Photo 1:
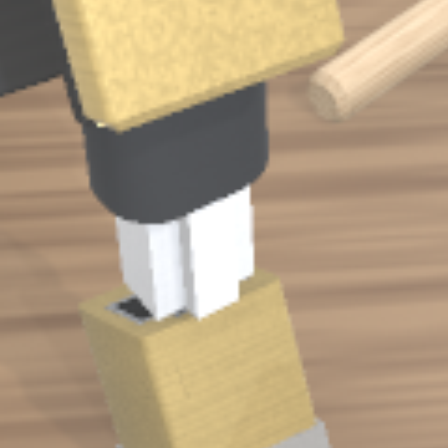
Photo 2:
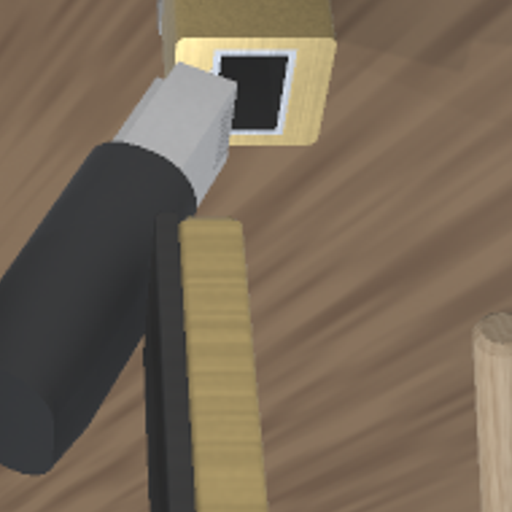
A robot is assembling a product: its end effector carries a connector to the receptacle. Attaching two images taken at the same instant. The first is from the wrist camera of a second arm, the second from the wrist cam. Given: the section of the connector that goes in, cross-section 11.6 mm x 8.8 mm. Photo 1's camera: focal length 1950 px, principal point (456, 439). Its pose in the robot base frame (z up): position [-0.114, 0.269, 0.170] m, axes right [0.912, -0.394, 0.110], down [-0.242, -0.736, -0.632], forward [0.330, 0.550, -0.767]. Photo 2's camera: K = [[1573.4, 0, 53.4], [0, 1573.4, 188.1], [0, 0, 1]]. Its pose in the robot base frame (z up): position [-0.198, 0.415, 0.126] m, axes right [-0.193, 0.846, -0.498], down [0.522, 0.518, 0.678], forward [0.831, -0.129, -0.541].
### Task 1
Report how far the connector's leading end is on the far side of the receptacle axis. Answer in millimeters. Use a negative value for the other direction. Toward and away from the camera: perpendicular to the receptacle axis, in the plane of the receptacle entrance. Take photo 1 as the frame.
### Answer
-4.8
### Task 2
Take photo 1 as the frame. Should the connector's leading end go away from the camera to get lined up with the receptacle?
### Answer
yes
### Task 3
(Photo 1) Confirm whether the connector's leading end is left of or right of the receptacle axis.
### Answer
right
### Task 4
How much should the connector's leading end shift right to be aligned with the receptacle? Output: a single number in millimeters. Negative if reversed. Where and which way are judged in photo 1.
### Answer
-1.6
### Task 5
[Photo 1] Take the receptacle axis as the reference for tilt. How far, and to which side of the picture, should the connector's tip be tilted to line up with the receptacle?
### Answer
7° to the right
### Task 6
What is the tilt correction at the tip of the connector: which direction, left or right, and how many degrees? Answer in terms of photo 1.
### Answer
Right, 7°
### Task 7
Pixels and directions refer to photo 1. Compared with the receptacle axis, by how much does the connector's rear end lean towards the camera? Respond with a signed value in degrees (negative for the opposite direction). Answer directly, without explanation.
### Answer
27
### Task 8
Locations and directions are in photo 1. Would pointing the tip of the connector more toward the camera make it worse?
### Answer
No
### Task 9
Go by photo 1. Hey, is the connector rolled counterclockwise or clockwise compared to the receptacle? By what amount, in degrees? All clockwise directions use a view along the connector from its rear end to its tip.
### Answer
0°
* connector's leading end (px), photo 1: (189, 279)
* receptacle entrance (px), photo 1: (177, 292)
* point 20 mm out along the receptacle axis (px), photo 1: (126, 111)
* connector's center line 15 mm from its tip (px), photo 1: (180, 171)
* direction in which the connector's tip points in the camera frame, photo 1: [-0.05, 0.63, 0.77]
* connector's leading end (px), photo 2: (203, 110)
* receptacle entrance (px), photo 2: (249, 93)
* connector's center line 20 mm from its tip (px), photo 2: (119, 239)
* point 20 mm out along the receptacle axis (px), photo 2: (265, 245)
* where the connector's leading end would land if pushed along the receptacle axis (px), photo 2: (202, 90)
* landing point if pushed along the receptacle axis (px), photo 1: (196, 303)
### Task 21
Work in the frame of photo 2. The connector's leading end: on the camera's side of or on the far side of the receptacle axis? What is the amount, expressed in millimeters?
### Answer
1.1 mm to the camera's side
